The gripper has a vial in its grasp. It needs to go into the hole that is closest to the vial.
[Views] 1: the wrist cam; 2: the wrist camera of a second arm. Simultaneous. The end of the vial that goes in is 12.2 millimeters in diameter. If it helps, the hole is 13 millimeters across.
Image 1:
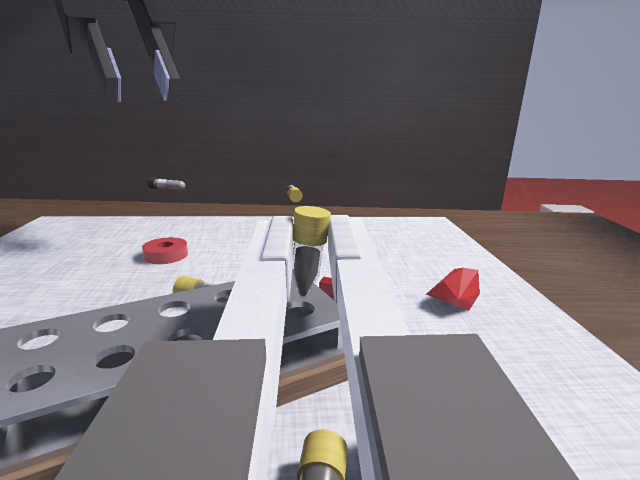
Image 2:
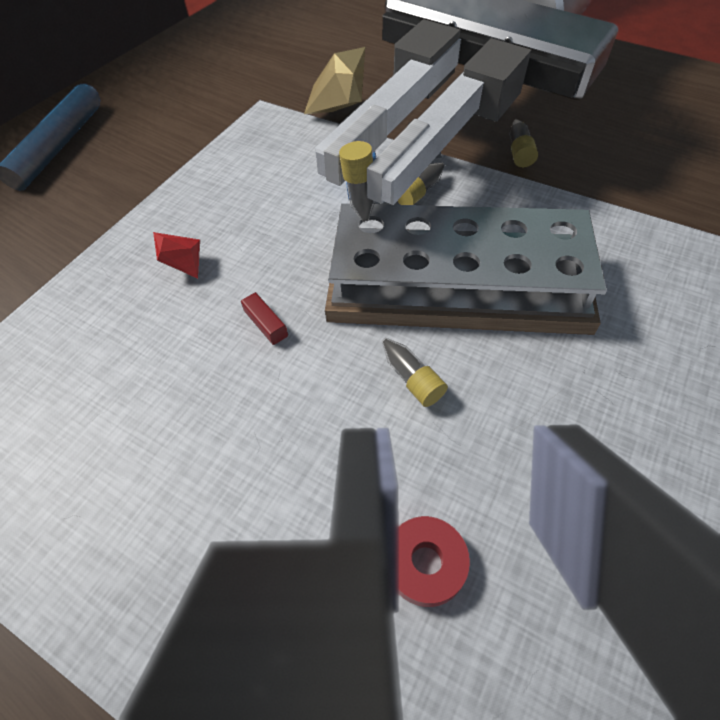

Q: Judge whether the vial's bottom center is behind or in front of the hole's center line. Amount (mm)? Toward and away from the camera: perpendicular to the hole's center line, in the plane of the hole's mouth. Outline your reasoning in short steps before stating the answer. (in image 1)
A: Image 1: bottom at (302, 296), hole at (299, 308)
Image 2: bottom at (365, 220), hole at (371, 224)
Let g be the gap along the axis, d the offset away from image 1's camera, and s the offset to the right in image 1
s ≈ 1.2 mm
In image 1 it looks 5.4 mm out along the axis: 0.86 g + 0.51 d = 5.4
In image 2 it looks 1.9 mm out along the axis: 0.75 g - 0.56 d + 0.36 s = 1.9
Solving: g = 4.4 mm, d = 3.2 mm
So: behind, 3.2 mm
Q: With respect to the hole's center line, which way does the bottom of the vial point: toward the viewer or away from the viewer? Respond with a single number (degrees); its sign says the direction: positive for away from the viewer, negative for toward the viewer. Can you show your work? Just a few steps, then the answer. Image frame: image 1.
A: If it were straight, the vial would be seen about 61° from end-on
It's seen about 61° from end-on
Its top leans 61 - 61 = 0°
So: 0
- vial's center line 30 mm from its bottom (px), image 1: (310, 232)
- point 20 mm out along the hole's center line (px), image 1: (300, 266)
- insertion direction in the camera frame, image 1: [-0.03, 0.93, 0.35]
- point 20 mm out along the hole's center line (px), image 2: (369, 192)
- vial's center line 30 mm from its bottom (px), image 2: (357, 168)
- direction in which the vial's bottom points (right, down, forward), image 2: [0.12, 0.60, 0.79]
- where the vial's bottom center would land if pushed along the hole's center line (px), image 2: (365, 227)
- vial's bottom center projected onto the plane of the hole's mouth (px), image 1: (302, 304)
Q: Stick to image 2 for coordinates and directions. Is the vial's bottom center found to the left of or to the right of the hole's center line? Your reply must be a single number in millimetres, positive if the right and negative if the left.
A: -2.8
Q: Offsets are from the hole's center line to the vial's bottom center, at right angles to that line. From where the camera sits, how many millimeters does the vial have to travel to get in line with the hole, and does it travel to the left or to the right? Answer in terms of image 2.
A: 2.8 mm, to the right
